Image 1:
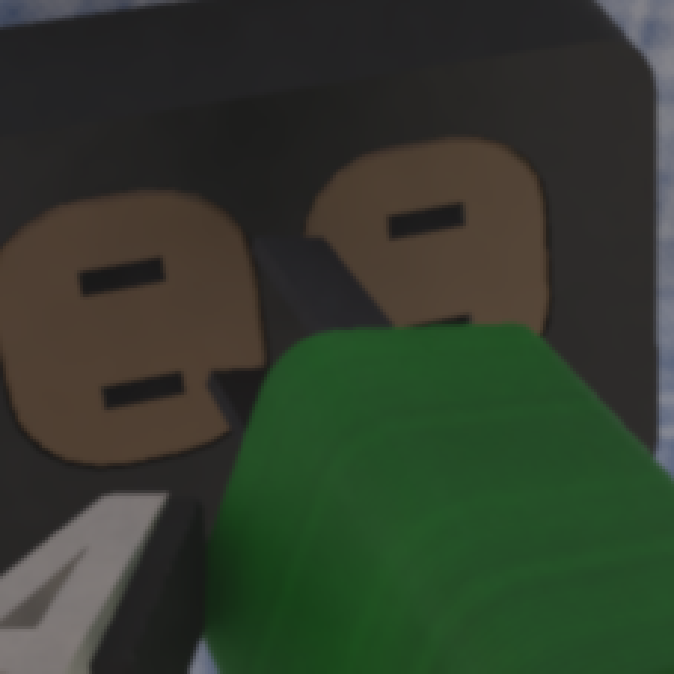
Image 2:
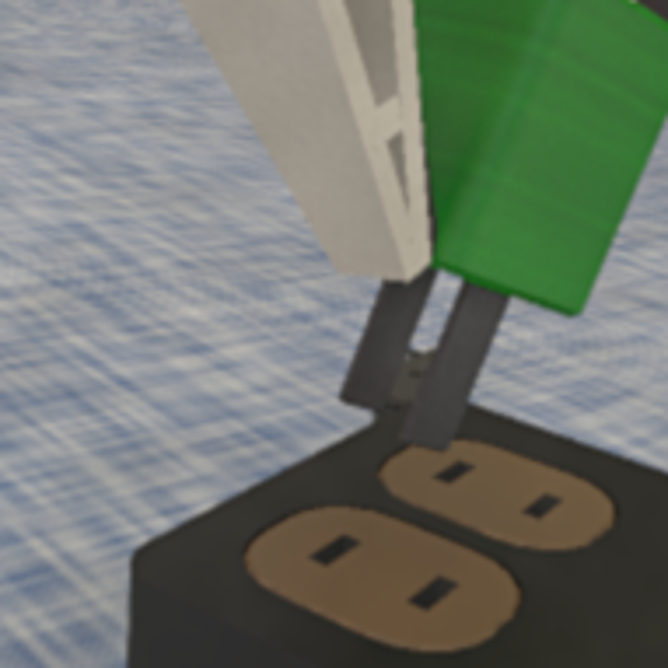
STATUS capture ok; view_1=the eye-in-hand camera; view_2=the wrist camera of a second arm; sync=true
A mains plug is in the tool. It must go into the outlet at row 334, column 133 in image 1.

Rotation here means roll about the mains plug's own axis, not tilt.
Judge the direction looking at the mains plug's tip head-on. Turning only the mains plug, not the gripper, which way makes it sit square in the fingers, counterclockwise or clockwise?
Clockwise
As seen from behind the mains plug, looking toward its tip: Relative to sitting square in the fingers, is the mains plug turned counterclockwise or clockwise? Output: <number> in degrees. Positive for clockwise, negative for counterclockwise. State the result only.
+28.1
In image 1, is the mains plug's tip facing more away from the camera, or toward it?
Away
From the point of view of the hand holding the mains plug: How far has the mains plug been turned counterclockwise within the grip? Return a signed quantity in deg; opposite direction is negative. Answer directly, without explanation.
-28.1
